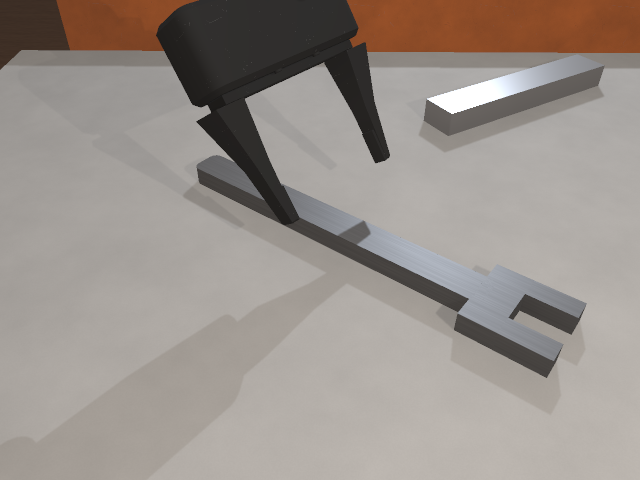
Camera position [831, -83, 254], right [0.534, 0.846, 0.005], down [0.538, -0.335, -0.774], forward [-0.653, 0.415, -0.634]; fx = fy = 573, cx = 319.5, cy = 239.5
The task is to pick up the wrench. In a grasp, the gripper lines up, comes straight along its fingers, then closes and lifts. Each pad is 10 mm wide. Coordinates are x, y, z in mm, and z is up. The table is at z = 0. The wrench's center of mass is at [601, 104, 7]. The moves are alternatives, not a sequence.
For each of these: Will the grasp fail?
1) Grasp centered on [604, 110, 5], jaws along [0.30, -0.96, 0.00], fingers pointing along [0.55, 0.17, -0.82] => No
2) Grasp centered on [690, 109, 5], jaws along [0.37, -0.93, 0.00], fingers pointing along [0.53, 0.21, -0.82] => Yes
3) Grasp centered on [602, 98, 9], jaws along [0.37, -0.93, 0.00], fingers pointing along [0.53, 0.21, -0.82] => No
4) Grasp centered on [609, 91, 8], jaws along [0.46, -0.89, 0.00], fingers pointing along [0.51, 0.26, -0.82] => No
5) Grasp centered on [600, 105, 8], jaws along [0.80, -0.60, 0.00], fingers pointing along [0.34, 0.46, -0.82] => Yes
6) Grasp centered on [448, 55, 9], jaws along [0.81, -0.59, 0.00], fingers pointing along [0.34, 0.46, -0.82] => Yes
